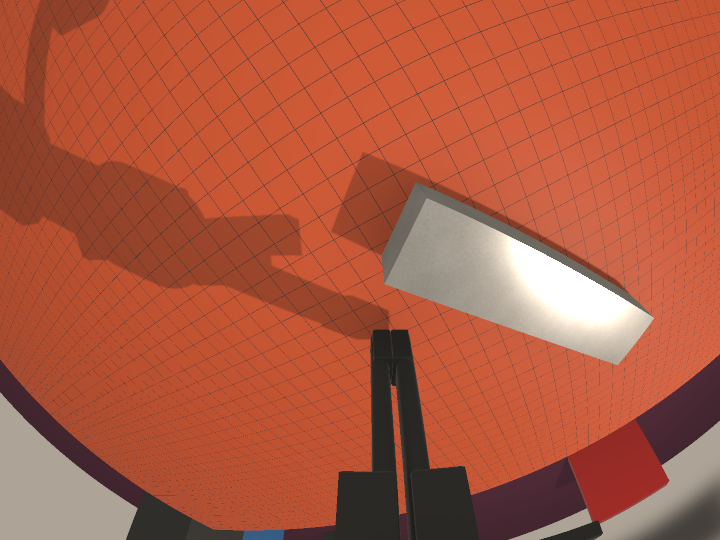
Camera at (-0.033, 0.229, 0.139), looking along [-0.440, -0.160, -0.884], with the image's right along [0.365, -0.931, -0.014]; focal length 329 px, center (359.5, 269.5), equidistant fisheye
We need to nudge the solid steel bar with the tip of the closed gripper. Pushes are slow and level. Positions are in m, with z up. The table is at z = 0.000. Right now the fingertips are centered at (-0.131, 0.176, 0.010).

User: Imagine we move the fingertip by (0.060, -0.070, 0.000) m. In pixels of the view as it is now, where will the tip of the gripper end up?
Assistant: (556, 292)

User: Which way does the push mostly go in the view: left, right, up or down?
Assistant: right

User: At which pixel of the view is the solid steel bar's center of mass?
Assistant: (545, 291)

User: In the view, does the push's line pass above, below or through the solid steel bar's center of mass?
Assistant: Through it

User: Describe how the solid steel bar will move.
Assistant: It slides along with almost no turn.

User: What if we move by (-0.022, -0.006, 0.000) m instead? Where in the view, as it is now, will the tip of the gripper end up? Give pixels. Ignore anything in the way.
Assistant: (383, 373)

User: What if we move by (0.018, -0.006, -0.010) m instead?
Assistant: (413, 310)

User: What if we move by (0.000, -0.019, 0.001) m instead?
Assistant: (422, 354)
